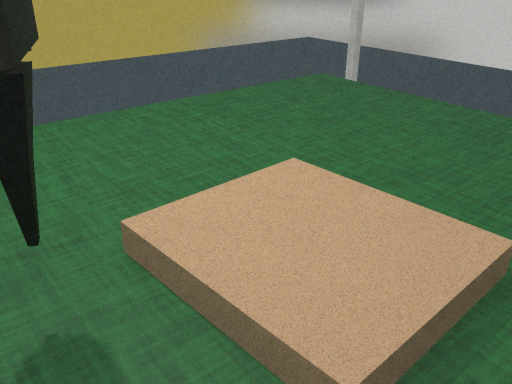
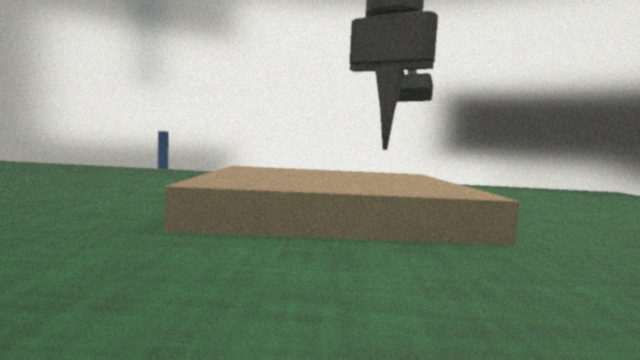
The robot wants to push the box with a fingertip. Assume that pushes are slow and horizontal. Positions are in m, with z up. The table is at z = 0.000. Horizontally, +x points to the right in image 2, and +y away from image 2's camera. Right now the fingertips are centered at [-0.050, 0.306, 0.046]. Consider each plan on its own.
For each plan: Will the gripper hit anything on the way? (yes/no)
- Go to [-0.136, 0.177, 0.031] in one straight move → no
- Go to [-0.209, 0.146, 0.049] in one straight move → no
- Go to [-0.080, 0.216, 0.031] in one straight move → no
